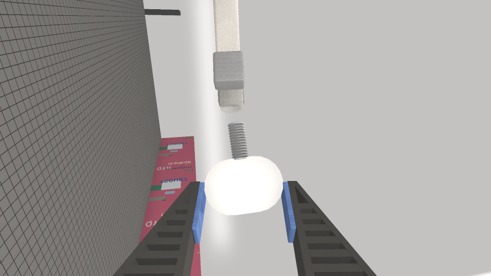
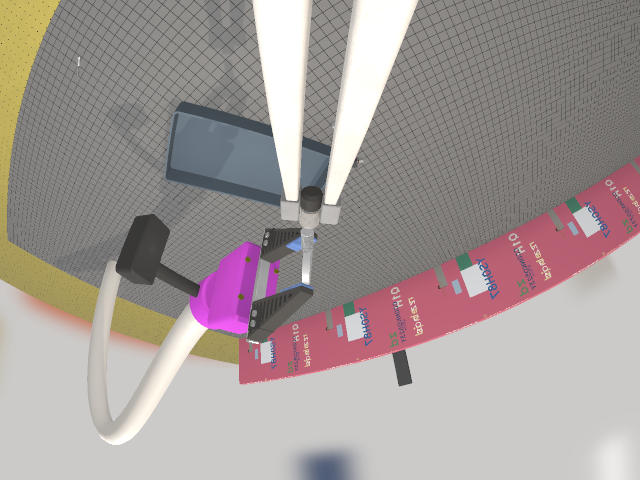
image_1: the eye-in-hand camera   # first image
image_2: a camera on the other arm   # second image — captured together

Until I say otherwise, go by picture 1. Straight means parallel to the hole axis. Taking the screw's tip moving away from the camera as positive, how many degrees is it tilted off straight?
-4°

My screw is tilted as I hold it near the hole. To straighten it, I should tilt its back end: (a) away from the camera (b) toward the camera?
b

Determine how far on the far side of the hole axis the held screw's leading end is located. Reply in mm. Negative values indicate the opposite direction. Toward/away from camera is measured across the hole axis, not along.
-0.7

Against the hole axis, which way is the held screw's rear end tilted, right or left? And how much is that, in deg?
5° right
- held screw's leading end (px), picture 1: [235, 123]
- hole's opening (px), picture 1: [231, 108]
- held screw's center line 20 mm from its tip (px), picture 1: [241, 164]
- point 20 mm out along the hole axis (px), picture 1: [233, 148]
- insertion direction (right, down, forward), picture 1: [-0.06, -0.96, 0.26]
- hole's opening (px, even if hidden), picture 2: [309, 221]
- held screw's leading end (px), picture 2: [307, 231]
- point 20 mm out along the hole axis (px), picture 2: [307, 240]
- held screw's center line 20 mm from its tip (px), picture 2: [307, 251]
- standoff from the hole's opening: 8.1 mm
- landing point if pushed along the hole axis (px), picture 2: [307, 223]
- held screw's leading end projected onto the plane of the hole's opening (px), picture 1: [234, 108]

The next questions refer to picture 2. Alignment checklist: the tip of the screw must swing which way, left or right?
right

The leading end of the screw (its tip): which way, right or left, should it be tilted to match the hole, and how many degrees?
Right, 4°

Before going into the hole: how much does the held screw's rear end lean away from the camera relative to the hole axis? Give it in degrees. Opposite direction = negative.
-5
